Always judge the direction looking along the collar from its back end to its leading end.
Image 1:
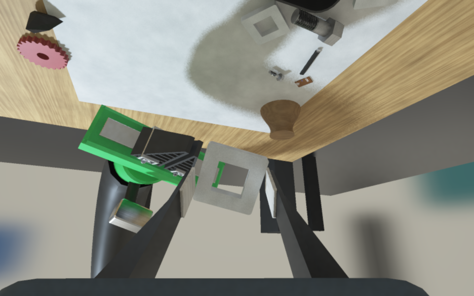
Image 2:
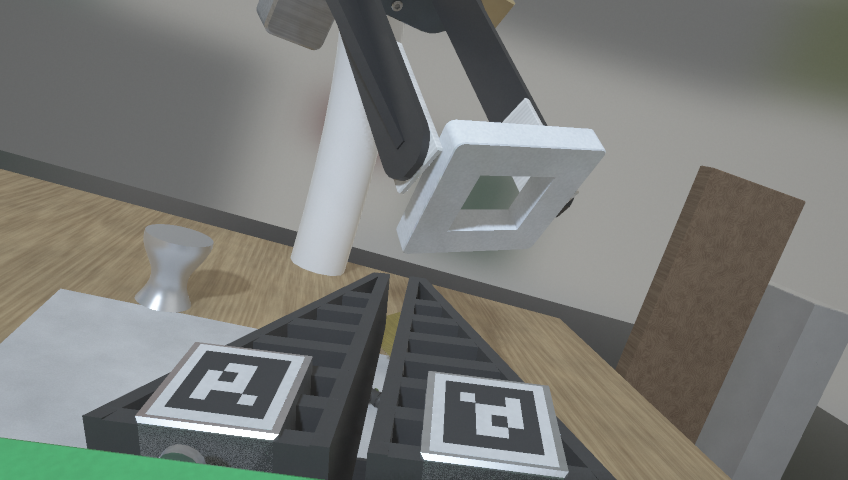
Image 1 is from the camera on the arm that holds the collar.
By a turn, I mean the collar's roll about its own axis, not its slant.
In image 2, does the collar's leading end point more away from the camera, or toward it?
Toward
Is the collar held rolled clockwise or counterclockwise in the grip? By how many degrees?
17° clockwise
